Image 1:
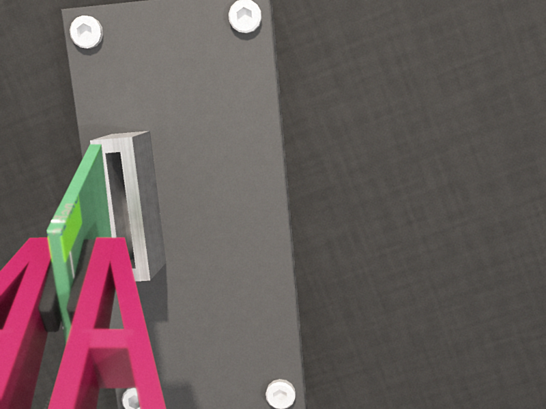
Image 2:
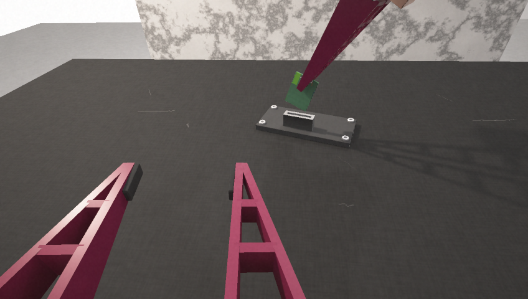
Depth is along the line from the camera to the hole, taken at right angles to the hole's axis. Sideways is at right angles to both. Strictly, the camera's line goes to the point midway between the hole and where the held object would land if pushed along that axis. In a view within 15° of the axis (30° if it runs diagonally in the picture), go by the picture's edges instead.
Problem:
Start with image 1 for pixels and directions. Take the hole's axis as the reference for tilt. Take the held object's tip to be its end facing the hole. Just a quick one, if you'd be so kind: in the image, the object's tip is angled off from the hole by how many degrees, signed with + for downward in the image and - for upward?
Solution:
-18°

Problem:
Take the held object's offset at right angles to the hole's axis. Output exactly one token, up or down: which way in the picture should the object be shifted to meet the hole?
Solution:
down

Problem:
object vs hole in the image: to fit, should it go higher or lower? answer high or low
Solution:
low

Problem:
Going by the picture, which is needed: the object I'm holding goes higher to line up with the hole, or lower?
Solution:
lower

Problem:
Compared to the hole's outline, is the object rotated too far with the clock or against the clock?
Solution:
with

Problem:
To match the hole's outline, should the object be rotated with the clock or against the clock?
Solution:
against
